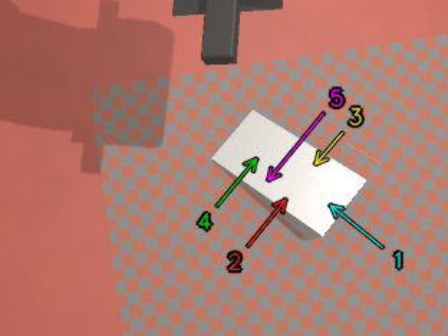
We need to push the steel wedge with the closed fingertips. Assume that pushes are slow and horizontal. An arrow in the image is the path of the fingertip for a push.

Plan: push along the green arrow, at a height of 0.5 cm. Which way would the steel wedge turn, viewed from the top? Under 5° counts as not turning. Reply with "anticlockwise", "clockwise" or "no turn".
clockwise
